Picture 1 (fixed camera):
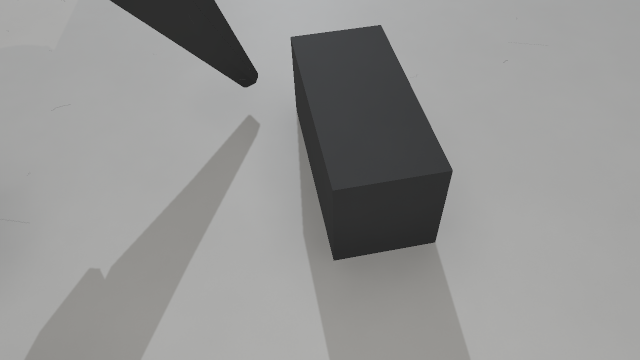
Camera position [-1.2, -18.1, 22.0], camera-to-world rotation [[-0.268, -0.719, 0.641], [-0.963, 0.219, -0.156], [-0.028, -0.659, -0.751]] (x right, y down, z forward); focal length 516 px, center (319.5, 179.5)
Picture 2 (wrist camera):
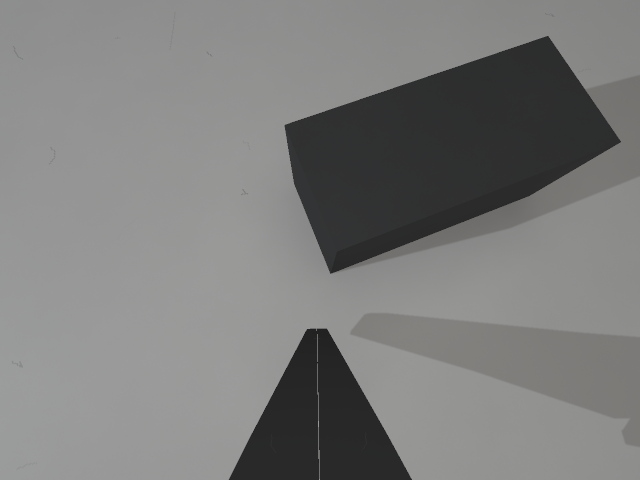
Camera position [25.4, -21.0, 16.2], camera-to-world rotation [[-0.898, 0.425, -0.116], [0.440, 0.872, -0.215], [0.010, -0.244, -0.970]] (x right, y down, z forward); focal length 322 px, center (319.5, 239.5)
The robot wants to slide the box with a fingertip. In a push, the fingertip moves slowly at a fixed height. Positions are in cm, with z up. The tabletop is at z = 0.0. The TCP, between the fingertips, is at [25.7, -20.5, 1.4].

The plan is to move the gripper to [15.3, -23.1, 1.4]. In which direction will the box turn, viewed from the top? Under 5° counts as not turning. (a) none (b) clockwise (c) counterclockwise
c

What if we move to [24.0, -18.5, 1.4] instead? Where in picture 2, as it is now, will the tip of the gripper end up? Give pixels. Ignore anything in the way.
[370, 360]
